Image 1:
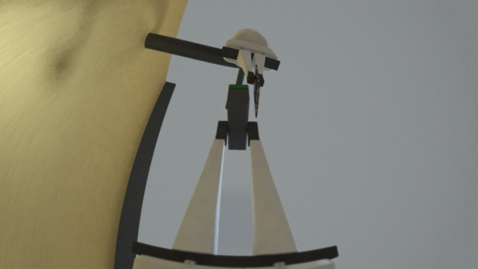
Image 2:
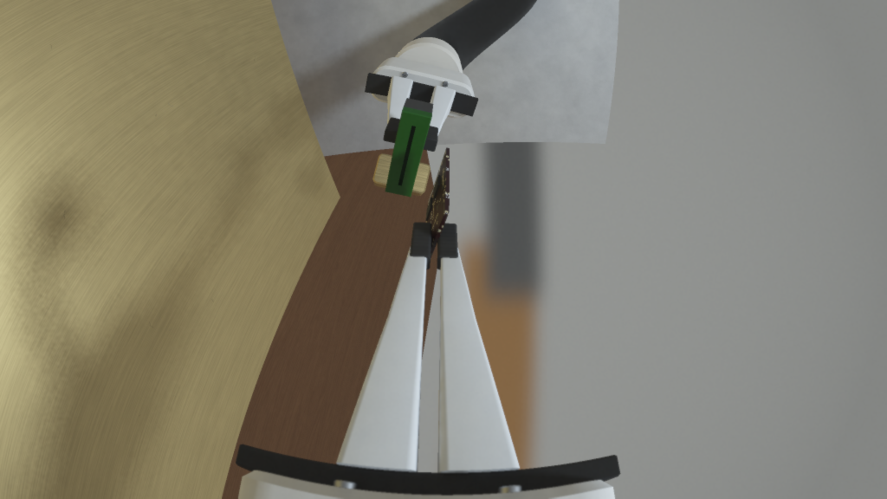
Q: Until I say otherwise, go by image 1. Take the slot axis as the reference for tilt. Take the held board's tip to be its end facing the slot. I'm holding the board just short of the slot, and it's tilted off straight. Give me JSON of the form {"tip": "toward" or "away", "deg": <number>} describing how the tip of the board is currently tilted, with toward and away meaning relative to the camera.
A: {"tip": "away", "deg": 5}

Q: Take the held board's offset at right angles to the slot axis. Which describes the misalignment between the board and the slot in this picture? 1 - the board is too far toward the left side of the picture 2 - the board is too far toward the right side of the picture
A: 2

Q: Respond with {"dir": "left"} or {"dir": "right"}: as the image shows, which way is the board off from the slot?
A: {"dir": "right"}
